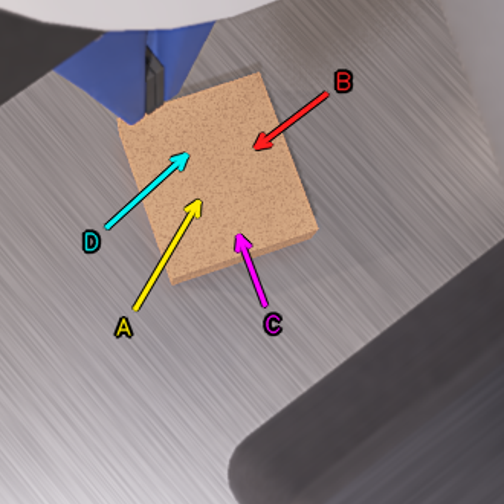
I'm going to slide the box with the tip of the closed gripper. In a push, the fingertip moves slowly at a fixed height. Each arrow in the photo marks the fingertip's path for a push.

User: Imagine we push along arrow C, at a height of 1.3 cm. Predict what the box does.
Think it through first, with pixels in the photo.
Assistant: The push goes from (264, 304) to (239, 236).
In the photo, it goes mostly up.
The center of mass is at (215, 179).
The push's line passes through the center of mass.
Pushing up, through the center of mass, slides it with almost no turn.
Answer: It slides along with almost no turn.
